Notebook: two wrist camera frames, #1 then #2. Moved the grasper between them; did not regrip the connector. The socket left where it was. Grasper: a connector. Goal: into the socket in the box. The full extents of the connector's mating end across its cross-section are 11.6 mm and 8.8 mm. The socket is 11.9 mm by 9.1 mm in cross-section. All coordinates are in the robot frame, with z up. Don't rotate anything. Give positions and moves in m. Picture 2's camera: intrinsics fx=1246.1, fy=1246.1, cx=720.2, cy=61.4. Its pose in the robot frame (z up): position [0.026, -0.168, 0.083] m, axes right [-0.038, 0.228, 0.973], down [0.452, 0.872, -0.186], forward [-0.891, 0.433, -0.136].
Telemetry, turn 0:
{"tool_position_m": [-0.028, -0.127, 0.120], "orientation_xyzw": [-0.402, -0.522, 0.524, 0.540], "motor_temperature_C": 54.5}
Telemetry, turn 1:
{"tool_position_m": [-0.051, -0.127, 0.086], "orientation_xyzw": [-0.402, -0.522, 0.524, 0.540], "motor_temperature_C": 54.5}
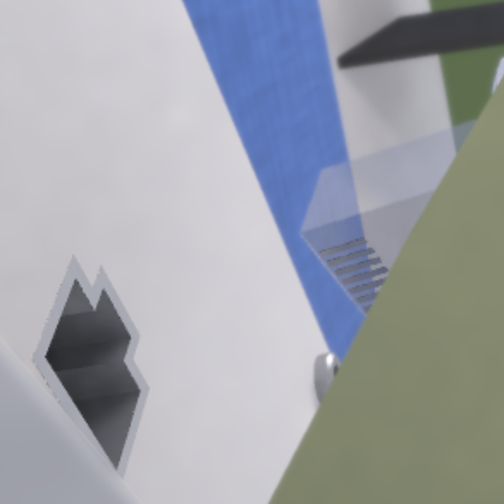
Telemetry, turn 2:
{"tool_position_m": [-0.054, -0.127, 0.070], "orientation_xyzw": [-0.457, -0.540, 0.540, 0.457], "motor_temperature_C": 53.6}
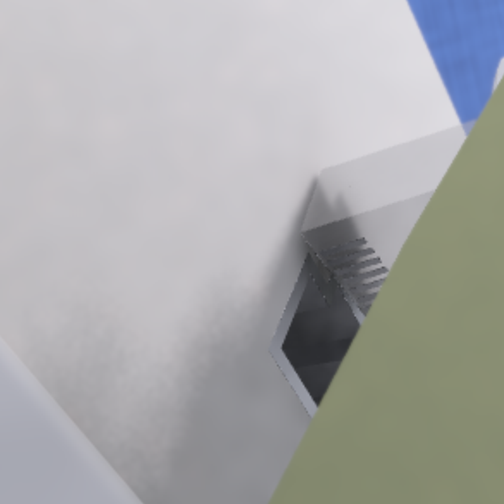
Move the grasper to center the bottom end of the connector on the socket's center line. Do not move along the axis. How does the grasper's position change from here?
[0.007, 0.005, 0.000]
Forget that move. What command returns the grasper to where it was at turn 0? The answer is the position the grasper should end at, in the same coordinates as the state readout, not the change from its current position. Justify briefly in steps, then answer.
Now at [-0.054, -0.127, 0.070]
Move by [0.026, 0.000, 0.050]
x: -0.054 + 0.026 = -0.028
y: -0.127 + 0.000 = -0.127
z: 0.070 + 0.050 = 0.120
Answer: [-0.028, -0.127, 0.120]
